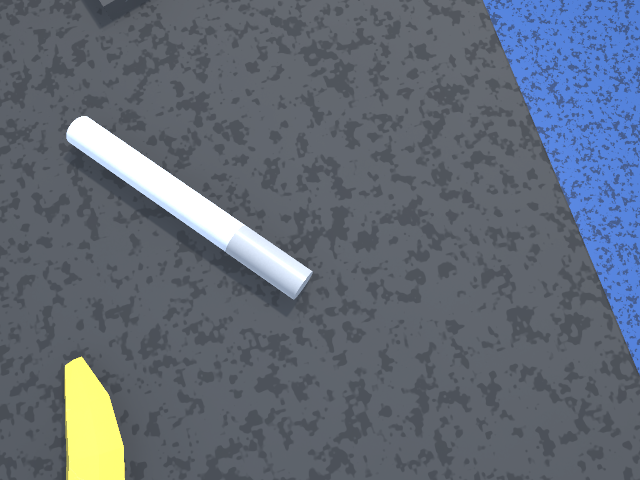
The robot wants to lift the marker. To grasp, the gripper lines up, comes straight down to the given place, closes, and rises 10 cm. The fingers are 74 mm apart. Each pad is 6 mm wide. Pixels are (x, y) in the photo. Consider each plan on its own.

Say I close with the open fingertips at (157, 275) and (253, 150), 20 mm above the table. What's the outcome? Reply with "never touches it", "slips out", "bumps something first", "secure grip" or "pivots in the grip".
never touches it

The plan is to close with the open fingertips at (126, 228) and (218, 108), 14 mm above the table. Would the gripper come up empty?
Yes

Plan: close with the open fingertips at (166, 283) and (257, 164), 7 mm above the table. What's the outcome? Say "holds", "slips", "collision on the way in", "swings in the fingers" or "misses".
holds
